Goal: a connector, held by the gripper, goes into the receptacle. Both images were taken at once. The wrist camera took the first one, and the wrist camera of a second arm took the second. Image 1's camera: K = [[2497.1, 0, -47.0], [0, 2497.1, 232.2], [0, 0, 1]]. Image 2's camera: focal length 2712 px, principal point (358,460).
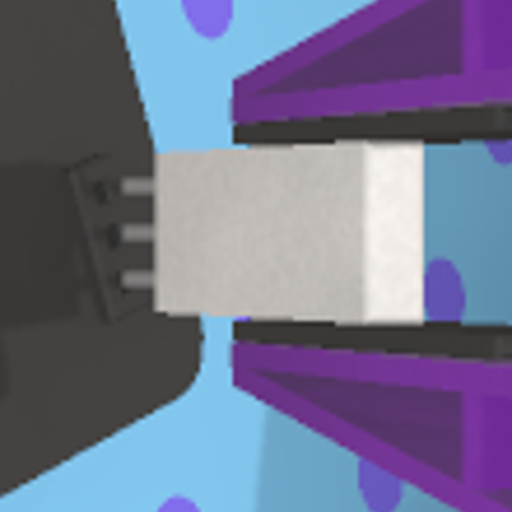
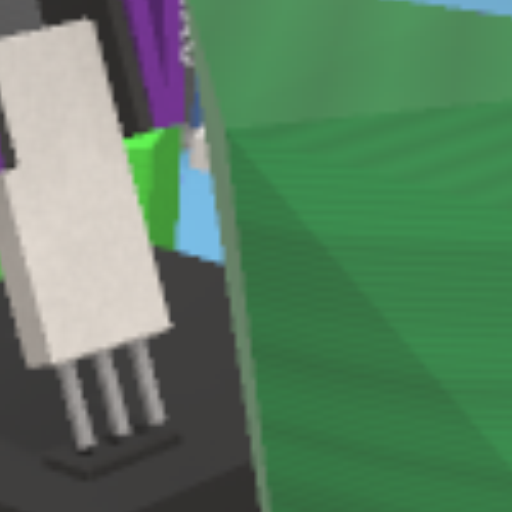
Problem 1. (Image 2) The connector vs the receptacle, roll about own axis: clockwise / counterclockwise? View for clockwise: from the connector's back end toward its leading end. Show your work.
Across its leading end, its midline runs from (81,447) to (162,420)
Matched to the receptacle, that would run from (90,446) to (153,421)
So it's rolled about 17° clockwise
=> Clockwise
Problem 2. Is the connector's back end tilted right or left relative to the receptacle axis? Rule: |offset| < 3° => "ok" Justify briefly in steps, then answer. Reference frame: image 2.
Leading end at (122,433)
30 mm back along its center line: (29,78)
If it were straight, that would be at (133,79)
The difference has a component of 105.2 px left
At about 12.59 px/mm, that's 105.2 / 12.59 = 8.4 mm
Its back end leans asin(8.4 / 30) = 16° that way, so its leading end points right
=> Left
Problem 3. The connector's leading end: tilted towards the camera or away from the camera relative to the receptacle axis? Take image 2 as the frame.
Towards
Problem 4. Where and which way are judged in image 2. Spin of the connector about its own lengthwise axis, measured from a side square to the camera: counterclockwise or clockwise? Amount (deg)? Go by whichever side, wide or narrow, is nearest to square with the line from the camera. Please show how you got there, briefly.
Across its leading end, its midline runs from (81,447) to (162,420)
Square to the camera, that would run from (74,446) to (169,421)
So it's rolled about 29° counterclockwise
=> Counterclockwise, 29°
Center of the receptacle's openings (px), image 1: (114,236)
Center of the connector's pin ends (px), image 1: (130,232)
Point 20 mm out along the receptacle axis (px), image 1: (332,205)
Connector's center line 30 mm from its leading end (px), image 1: (364,232)
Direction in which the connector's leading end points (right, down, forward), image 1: [-0.44, 0.00, 0.90]
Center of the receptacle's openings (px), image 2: (113,439)
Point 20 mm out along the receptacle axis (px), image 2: (120,208)
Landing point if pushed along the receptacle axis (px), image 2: (121,442)
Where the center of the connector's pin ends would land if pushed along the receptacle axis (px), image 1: (122,233)
